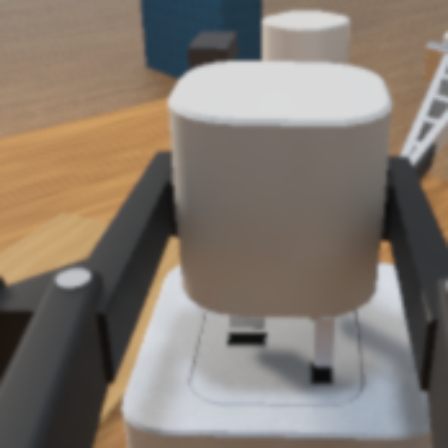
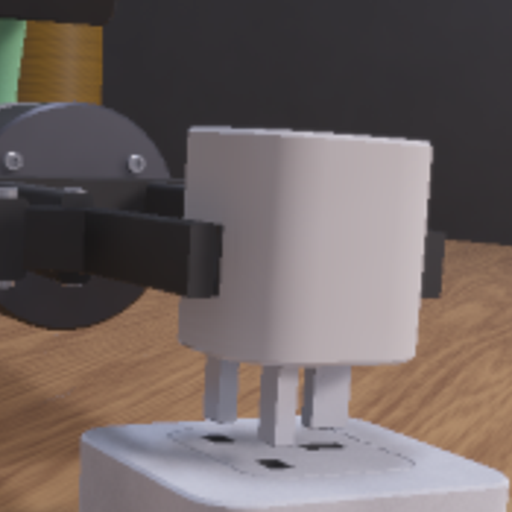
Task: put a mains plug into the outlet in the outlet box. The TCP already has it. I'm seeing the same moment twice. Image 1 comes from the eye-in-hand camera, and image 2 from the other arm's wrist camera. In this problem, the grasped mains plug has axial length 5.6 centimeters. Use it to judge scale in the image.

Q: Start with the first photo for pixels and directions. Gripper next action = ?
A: It's lined up and straight, so push it straight in.
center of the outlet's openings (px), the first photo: (279, 339)
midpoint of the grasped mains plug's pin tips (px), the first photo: (280, 325)
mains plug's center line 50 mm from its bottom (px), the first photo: (281, 117)
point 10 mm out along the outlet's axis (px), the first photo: (279, 303)
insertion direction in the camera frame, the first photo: [-0.02, 0.90, 0.44]
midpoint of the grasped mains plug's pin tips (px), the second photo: (290, 429)
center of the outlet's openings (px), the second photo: (288, 448)
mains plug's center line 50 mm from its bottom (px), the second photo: (307, 166)
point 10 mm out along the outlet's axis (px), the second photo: (292, 397)
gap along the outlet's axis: 3.8 mm
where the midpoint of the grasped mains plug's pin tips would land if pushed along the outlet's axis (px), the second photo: (288, 448)
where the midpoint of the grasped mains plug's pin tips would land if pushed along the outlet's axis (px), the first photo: (280, 338)
